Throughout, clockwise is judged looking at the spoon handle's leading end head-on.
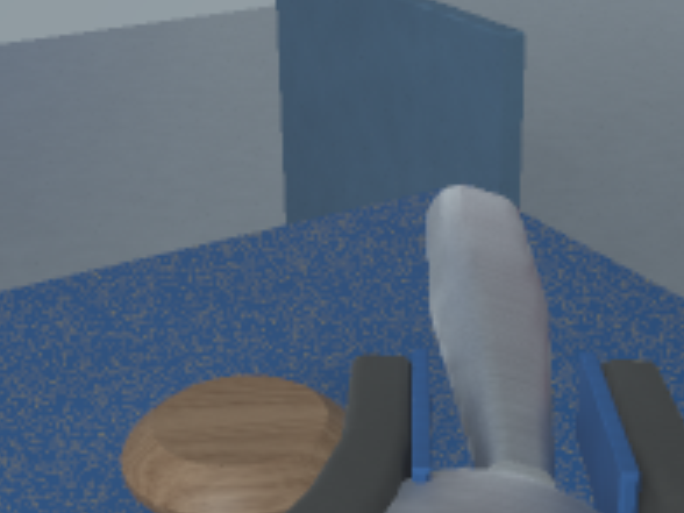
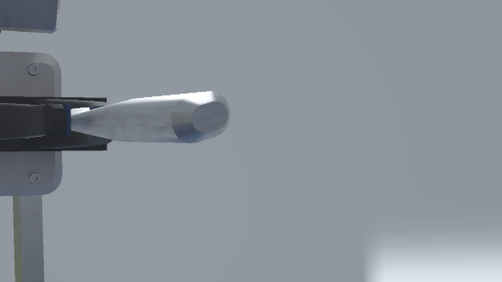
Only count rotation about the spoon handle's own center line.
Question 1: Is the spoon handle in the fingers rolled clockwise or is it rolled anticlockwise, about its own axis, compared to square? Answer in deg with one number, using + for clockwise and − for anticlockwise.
-15.4
